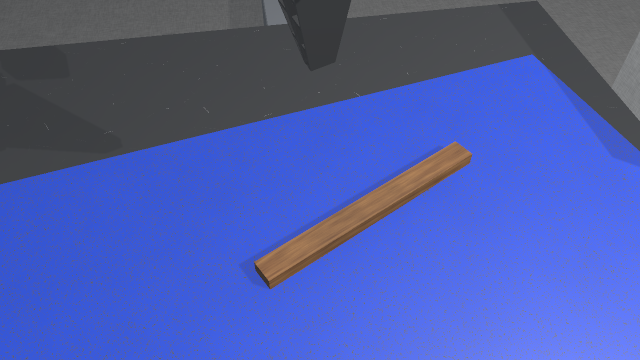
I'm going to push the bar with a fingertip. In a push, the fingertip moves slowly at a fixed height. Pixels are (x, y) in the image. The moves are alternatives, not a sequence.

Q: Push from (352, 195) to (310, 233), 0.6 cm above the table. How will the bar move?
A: It slides along with almost no turn.

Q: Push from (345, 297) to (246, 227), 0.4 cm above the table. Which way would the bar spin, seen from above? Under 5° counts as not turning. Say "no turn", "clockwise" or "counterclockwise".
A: clockwise

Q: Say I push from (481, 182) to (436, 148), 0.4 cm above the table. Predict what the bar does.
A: It slides, and turns counterclockwise by about 15° (seen from above).

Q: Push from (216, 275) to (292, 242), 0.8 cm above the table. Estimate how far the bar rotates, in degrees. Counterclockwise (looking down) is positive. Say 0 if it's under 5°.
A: 0
